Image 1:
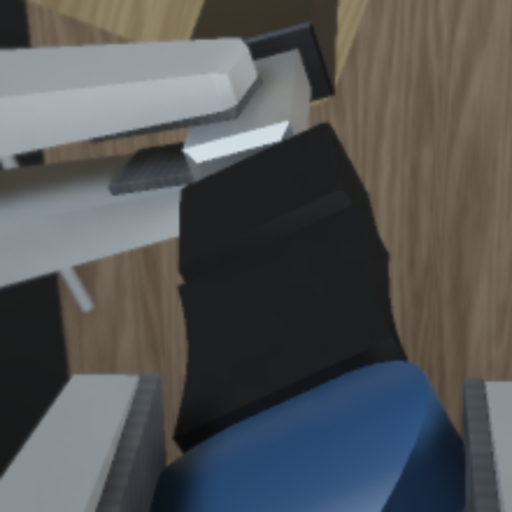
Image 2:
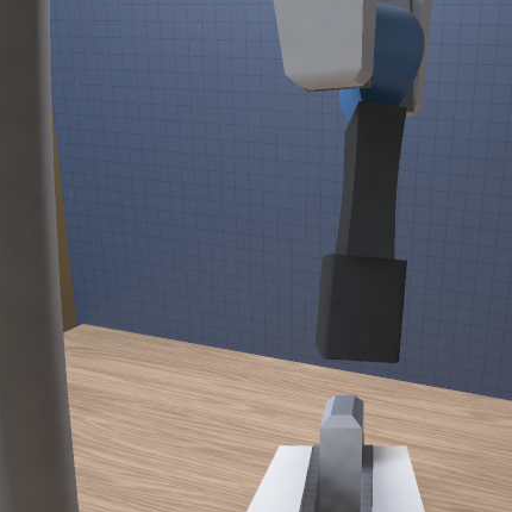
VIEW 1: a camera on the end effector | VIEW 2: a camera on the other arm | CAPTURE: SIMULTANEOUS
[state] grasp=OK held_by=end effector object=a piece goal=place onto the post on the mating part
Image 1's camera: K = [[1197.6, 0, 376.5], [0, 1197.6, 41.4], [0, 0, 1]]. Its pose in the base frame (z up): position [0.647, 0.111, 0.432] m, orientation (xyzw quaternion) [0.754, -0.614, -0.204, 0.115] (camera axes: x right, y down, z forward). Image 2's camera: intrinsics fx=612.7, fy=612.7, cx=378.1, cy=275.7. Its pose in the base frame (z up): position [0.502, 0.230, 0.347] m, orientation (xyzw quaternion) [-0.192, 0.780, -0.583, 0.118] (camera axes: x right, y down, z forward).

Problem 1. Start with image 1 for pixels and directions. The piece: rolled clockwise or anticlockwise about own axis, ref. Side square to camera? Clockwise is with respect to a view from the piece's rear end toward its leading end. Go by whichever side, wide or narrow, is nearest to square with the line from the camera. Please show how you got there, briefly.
Across its leading end, its midline runs from (201, 228) to (350, 159)
Square to the camera, that would run from (192, 204) to (357, 183)
So it's rolled about 21° anticlockwise
Answer: anticlockwise
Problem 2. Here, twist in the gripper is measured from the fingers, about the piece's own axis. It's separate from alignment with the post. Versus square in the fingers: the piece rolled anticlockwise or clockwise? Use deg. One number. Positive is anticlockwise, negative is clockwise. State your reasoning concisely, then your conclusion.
Across its leading end, its midline runs from (201, 228) to (350, 159)
Square in the fingers, that would run from (192, 198) to (357, 189)
So it's rolled about 25° anticlockwise
Answer: 25
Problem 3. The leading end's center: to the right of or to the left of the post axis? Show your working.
Leading end at (275, 193), post at (243, 163)
Gap along the axis ≈ 8.8 mm
Pushed straight on, it lands at (279, 165)
Its miss has a component of 36.1 px to the right
Scale that way ≈ 6.98 px/mm
Offset = 36.1 / 6.98 = 5.2 mm
Answer: right
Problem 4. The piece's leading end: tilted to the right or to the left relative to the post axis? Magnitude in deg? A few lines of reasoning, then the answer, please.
Leading end at (275, 193)
50 mm back along its center line: (304, 448)
If it were straight, that would be at (245, 429)
The difference has a component of 61.2 px to the right
At about 10.18 px/mm, that's 61.2 / 10.18 = 6.0 mm
Its rear end leans asin(6.0 / 50) = 7° that way, so its leading end points to the left
Answer: left, 7°
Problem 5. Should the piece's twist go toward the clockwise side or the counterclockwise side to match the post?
clockwise
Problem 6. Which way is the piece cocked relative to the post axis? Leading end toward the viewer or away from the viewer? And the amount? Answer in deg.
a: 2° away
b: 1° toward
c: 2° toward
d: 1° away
c
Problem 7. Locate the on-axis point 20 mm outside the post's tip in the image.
(229, 231)
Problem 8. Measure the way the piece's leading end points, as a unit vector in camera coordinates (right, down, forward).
[-0.13, -0.39, 0.91]
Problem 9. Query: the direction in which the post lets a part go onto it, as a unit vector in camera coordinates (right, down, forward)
[-0.02, -0.34, 0.94]
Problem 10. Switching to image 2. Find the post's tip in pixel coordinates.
(343, 404)
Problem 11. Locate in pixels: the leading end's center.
(353, 353)
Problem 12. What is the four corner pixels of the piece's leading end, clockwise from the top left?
(314, 344), (380, 348), (399, 363), (321, 359)
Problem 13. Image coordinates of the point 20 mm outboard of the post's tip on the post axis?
(342, 299)
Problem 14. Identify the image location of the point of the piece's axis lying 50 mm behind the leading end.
(374, 98)
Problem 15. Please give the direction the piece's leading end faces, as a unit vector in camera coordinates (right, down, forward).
[-0.08, 1.00, -0.01]
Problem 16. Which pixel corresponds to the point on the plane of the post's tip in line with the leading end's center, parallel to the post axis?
(354, 397)
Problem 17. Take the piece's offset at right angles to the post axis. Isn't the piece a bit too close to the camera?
No
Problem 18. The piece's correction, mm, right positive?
-2.1 mm
